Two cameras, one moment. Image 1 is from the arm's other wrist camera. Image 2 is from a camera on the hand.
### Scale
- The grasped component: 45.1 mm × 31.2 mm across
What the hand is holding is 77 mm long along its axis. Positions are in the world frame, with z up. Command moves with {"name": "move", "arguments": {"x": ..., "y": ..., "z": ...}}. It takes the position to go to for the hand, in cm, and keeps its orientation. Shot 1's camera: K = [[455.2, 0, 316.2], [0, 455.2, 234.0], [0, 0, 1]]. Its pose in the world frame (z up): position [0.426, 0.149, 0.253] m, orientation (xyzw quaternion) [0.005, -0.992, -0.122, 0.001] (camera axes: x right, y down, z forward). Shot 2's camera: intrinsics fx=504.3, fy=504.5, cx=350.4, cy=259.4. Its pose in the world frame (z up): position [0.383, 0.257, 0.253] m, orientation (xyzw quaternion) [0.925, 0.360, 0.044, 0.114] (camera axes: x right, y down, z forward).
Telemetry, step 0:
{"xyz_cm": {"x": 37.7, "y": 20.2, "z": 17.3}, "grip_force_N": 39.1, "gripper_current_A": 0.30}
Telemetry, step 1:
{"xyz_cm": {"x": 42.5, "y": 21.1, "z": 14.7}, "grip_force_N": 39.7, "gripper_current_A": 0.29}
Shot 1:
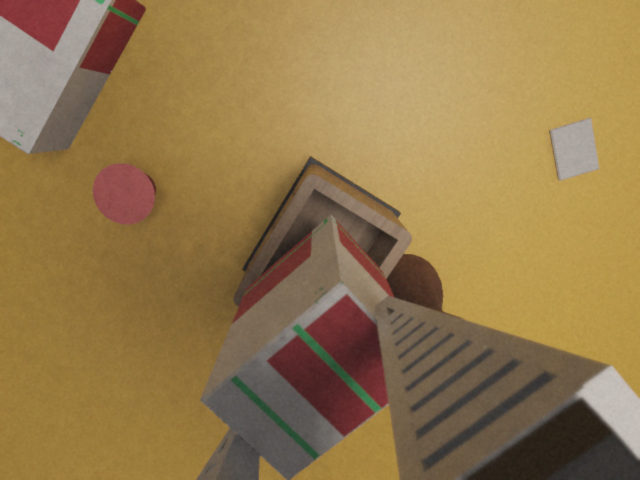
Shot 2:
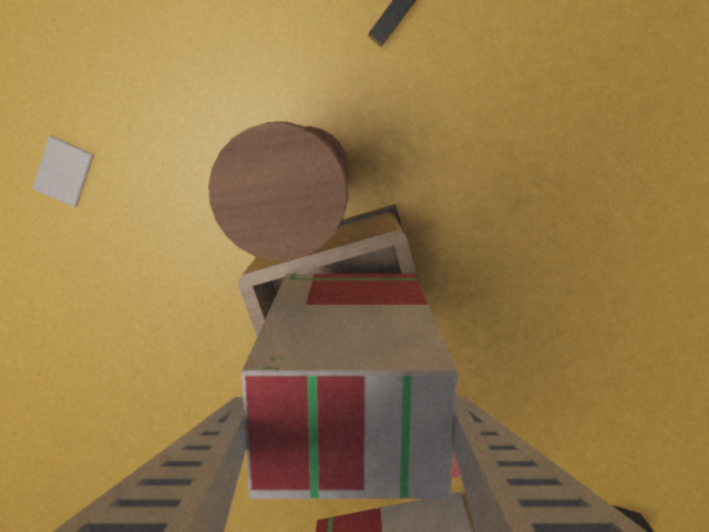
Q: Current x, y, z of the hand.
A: {"x": 42.5, "y": 21.1, "z": 14.7}

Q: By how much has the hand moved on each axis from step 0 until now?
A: {"x": 4.8, "y": 0.9, "z": -2.6}

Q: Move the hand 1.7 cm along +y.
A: {"name": "move", "arguments": {"x": 42.5, "y": 22.8, "z": 14.7}}
